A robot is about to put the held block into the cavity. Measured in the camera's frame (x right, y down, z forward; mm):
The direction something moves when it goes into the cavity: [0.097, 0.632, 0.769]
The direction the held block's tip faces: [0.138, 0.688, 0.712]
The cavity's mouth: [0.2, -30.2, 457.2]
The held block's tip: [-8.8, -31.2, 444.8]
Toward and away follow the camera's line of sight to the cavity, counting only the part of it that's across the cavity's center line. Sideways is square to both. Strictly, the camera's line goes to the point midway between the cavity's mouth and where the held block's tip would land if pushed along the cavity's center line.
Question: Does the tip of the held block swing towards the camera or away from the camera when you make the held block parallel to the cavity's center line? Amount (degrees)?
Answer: away, 4.8°
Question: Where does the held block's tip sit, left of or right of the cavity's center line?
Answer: left
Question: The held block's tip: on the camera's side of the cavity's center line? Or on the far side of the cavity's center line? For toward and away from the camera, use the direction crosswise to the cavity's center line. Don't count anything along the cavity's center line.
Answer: camera's side
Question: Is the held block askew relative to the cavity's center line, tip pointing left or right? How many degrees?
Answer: right, 1.8°
